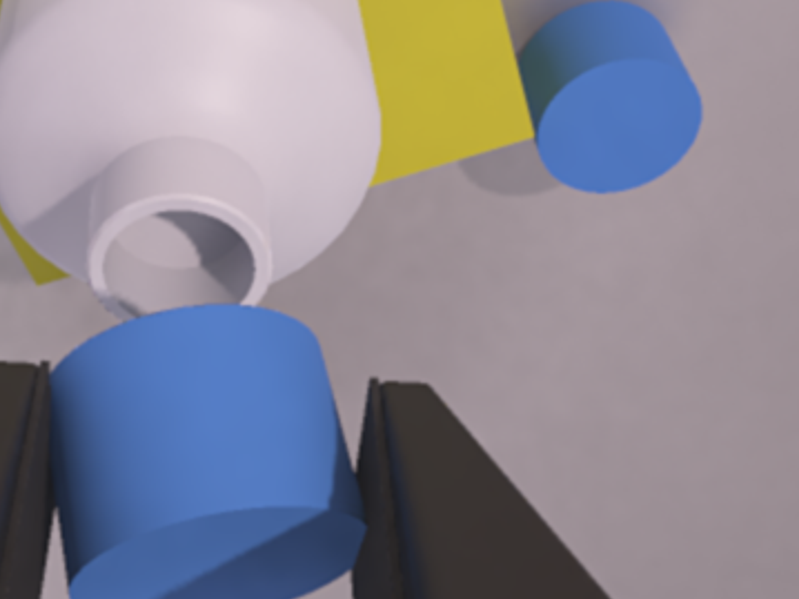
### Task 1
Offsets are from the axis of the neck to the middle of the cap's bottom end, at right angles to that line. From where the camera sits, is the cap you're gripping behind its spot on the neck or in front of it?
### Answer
In front

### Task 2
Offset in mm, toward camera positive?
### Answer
9.0 mm

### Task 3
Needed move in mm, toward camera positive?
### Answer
-9.0 mm

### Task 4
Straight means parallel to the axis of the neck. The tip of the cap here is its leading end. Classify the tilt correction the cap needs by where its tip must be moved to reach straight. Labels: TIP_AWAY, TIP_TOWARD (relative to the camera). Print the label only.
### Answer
TIP_AWAY

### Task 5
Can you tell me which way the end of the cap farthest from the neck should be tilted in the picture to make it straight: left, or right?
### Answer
Left
